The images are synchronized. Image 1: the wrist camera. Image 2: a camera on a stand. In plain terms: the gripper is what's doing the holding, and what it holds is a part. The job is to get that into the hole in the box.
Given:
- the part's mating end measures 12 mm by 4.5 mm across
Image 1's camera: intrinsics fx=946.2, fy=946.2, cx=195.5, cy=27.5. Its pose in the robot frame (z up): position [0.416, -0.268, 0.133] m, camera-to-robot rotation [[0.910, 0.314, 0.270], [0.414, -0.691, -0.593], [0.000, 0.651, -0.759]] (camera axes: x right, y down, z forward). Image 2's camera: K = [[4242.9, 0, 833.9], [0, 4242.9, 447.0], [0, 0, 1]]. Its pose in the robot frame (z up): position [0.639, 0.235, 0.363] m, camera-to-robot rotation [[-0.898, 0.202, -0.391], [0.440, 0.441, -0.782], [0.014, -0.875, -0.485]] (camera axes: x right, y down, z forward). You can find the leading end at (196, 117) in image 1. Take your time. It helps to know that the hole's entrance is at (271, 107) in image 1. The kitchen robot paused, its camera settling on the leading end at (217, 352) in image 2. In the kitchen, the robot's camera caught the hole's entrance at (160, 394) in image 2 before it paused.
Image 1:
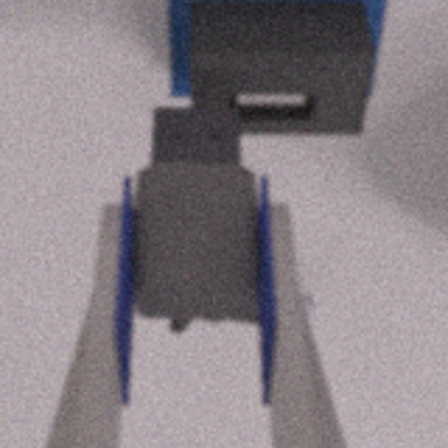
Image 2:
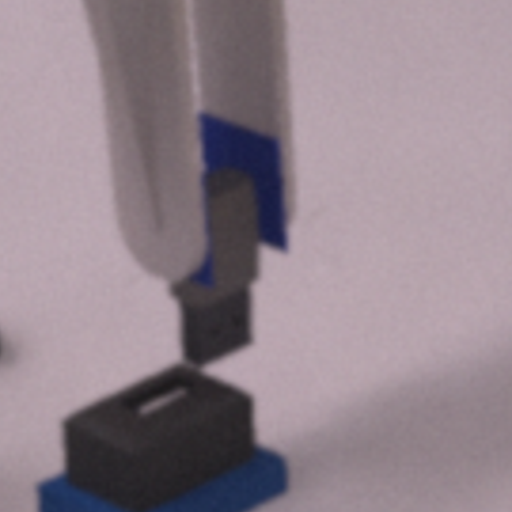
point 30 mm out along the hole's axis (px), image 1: (286, 285)
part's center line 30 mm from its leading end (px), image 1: (195, 301)
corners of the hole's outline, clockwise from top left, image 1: (228, 95), (315, 95), (312, 119), (227, 119)
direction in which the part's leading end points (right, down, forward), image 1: [0.00, -0.63, 0.77]
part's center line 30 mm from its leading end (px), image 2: (210, 187)
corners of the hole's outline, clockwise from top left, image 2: (120, 403), (178, 376), (199, 385), (141, 413)
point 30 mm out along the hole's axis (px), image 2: (148, 227)
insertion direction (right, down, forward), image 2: [-0.01, 0.87, 0.48]
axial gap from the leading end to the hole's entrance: 4 mm
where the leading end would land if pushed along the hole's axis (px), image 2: (219, 375)
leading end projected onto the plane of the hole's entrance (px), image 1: (196, 96)
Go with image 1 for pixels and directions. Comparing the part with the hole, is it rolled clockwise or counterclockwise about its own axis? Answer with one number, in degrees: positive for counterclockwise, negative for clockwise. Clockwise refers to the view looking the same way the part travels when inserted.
0
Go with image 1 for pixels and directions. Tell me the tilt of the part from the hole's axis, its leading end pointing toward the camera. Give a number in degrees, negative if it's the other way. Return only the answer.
-1
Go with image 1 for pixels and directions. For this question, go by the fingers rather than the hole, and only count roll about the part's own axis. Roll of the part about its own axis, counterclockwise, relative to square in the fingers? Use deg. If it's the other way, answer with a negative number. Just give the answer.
0
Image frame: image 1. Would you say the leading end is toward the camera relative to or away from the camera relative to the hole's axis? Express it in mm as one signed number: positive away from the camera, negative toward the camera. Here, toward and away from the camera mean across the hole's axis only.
-3
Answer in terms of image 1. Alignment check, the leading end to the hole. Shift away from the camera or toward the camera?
away
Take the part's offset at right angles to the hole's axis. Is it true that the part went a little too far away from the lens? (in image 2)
Yes
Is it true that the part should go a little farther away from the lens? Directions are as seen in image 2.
No
